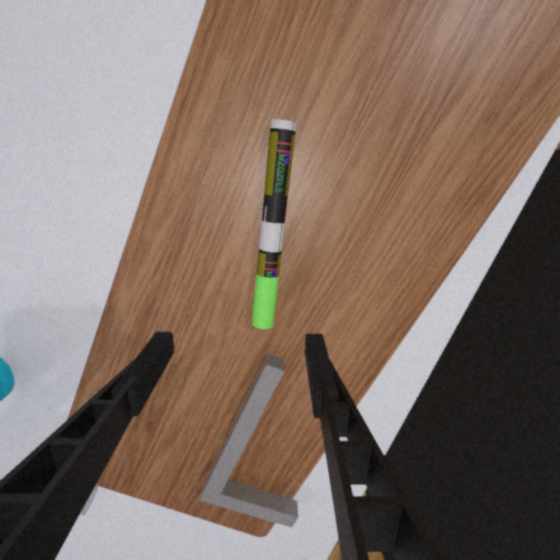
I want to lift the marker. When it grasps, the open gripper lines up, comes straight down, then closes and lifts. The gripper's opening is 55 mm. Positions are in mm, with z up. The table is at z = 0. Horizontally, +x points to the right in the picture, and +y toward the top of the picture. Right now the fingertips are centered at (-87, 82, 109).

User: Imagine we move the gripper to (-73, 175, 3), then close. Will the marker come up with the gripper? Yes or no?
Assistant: Yes
